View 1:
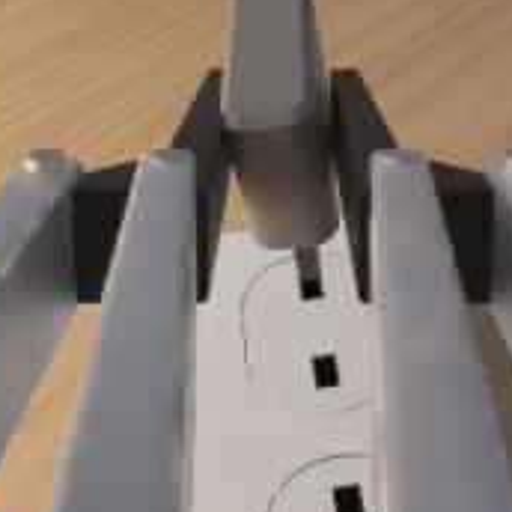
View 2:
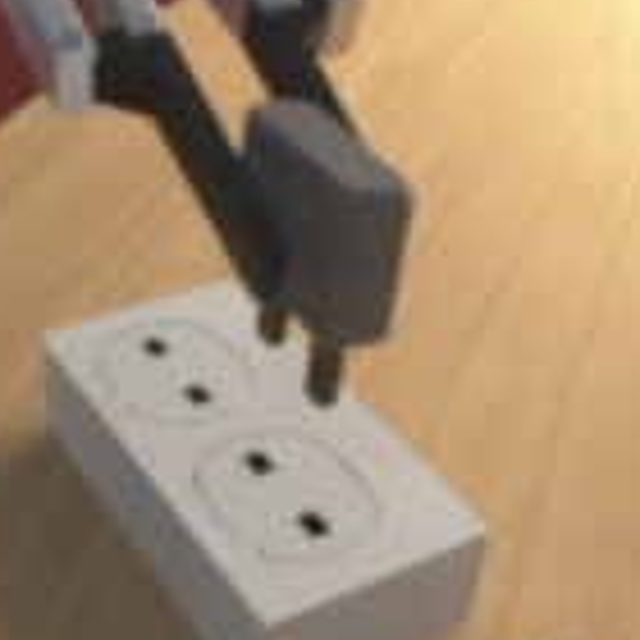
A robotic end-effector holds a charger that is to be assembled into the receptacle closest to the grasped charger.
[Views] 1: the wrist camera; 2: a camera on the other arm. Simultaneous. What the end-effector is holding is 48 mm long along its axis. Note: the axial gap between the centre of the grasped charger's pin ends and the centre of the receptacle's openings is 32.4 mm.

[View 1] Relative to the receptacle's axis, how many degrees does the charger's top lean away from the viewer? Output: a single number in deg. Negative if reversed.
-1
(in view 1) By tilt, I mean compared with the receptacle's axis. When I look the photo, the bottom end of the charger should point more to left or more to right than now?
left
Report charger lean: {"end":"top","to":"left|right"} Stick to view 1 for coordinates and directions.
{"end":"top","to":"left"}
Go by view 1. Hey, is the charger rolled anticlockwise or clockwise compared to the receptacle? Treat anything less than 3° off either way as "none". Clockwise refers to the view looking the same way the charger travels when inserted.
Clockwise
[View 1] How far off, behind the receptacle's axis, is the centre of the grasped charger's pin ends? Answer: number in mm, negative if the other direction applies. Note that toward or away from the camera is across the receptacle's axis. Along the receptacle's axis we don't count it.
0
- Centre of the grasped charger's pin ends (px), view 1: (309, 223)
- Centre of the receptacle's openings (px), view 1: (318, 326)
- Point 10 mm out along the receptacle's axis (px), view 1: (315, 296)
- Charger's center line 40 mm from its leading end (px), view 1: (274, 69)
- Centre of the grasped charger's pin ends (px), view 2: (293, 369)
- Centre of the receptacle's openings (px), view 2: (285, 492)
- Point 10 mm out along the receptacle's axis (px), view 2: (287, 456)
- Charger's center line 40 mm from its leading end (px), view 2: (321, 181)
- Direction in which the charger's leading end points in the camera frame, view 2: [-0.09, 0.75, 0.66]
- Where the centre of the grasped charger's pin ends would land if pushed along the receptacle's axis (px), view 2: (285, 493)
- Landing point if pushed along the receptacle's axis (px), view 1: (317, 326)
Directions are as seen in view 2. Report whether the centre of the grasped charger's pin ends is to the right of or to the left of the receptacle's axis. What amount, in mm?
0 mm
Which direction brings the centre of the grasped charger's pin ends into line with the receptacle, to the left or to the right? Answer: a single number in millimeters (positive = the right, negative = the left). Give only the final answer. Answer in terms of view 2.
0
